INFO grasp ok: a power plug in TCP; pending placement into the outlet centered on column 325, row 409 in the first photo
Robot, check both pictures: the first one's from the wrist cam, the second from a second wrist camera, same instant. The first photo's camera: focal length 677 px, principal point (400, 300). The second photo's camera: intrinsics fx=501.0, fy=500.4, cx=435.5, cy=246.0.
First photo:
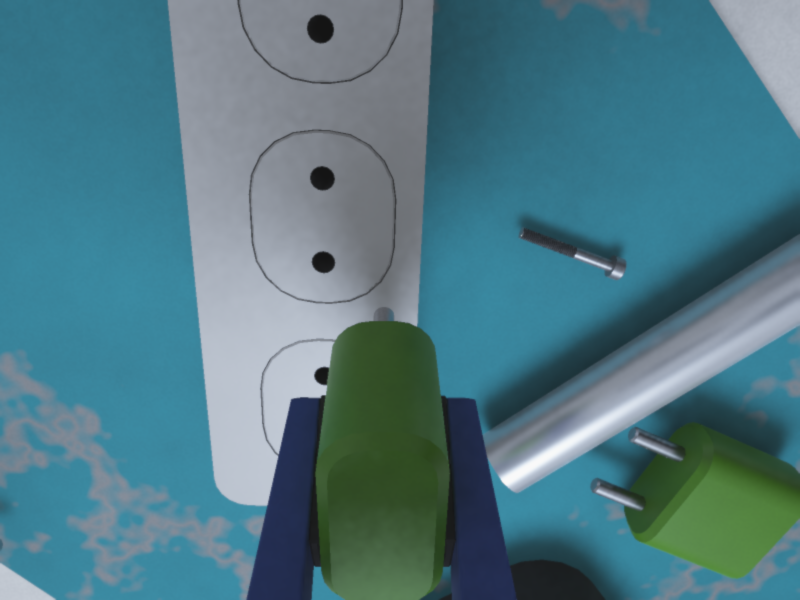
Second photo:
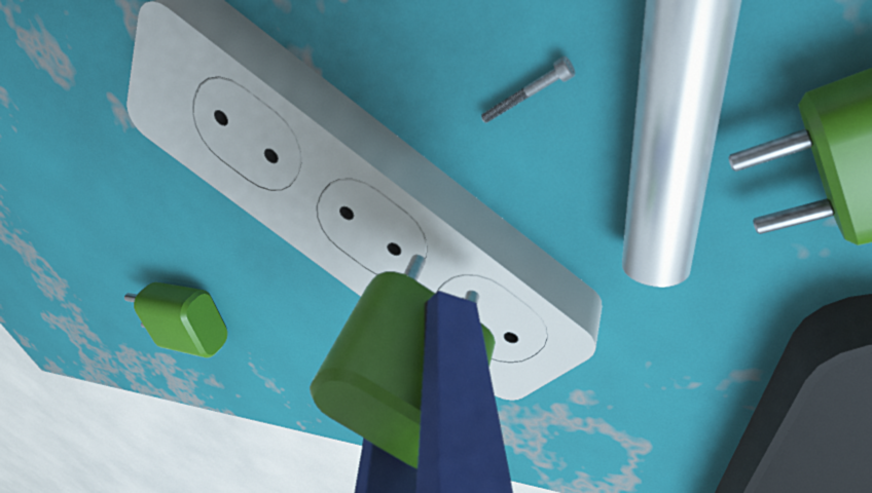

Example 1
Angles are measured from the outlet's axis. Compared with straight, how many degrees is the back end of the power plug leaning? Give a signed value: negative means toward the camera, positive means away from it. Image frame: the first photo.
+4°
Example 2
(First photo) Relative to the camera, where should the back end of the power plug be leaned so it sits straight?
Toward the camera
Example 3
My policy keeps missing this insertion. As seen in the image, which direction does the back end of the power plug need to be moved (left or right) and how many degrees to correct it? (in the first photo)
Left, 2 degrees
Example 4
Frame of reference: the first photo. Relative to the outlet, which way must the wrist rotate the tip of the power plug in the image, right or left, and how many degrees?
Right, 2 degrees
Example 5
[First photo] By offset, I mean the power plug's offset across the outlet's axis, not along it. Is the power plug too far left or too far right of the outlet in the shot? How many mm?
Right, 11.7 mm
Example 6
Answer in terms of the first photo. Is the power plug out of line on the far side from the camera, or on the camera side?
On the camera side, 23.7 mm.
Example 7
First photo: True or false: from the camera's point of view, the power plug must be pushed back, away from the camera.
True
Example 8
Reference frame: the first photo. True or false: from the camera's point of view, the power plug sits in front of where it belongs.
True
